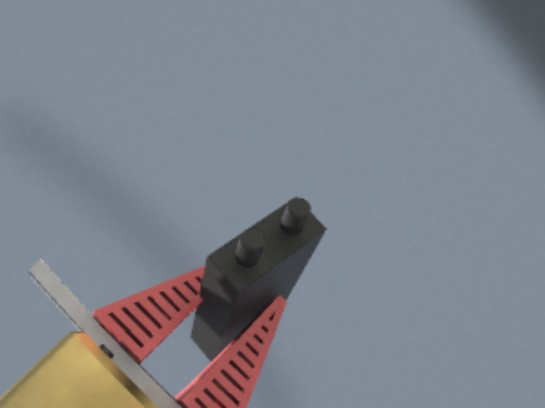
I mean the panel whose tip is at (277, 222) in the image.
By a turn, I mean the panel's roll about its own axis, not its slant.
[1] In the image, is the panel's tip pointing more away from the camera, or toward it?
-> toward

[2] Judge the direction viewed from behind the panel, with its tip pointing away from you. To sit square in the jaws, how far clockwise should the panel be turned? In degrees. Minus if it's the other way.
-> 9
